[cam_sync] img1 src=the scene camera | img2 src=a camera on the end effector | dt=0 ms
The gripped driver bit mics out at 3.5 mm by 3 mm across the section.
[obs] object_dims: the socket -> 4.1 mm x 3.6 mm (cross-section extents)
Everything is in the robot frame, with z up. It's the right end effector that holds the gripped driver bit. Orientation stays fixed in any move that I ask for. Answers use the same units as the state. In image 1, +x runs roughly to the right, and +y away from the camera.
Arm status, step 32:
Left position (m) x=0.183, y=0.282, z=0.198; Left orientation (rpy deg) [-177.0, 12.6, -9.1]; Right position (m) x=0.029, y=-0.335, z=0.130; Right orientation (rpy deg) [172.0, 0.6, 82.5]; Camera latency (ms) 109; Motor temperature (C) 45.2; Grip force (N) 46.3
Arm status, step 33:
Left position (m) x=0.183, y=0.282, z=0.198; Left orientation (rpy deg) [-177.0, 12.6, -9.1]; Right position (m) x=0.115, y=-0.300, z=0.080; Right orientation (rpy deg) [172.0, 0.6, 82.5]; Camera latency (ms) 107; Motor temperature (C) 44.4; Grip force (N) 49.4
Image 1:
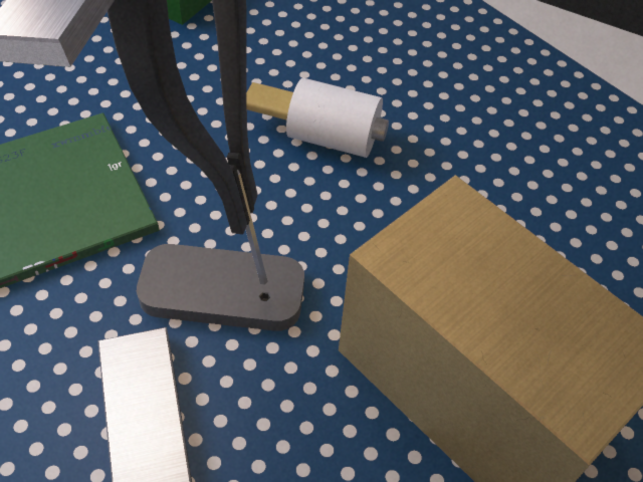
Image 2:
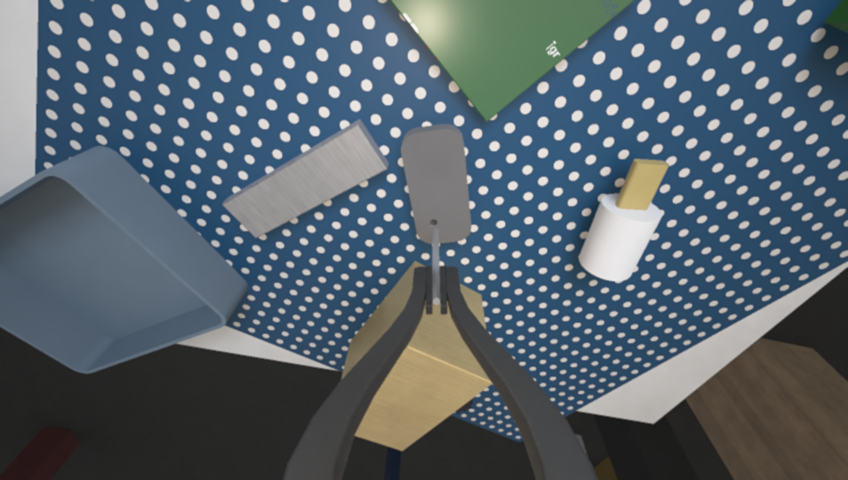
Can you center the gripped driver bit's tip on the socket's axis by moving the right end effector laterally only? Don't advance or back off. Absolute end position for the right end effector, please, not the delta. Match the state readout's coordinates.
x=0.116, y=-0.301, z=0.080

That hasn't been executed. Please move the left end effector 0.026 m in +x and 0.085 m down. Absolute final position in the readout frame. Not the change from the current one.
x=0.209, y=0.282, z=0.113
